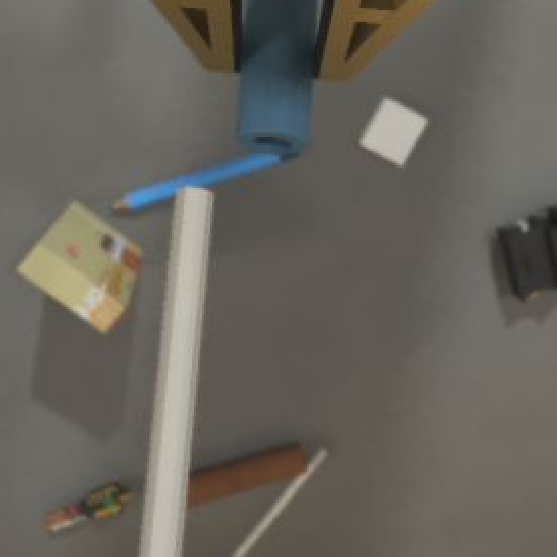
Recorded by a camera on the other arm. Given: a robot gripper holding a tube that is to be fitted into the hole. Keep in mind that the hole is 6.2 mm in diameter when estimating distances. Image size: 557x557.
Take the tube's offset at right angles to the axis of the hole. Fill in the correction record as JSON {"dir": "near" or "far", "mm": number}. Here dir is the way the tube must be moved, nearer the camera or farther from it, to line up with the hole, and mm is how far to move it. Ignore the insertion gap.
{"dir": "far", "mm": 3.0}

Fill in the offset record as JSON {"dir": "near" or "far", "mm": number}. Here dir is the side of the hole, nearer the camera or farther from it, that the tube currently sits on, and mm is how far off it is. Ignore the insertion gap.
{"dir": "near", "mm": 3.0}

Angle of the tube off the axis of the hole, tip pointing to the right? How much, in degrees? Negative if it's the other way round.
0

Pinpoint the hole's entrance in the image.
x=271, y=144

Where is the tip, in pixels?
x=194, y=192

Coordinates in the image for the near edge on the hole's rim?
x=273, y=137

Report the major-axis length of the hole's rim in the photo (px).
41 px

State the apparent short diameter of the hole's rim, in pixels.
13 px

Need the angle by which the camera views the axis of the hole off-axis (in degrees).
71°

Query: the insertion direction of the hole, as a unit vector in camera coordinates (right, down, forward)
[0.07, -0.98, 0.18]

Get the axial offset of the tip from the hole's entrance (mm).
9.2 mm

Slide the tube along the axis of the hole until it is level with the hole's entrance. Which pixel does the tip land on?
x=200, y=130

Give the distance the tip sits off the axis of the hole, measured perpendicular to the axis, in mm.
10.9 mm
